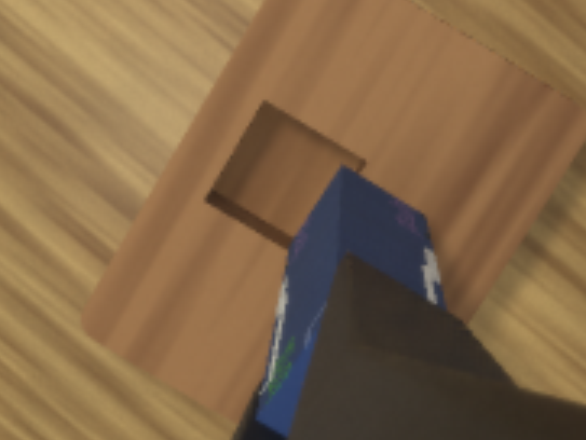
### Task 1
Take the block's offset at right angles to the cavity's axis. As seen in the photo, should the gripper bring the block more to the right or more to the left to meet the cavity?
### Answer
It should bring it more to the left.
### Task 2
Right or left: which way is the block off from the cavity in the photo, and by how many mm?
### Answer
Right, 13.0 mm
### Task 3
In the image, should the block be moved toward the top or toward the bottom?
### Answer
Top
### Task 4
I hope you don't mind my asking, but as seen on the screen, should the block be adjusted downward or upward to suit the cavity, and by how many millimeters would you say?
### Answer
Upward, 8.3 mm
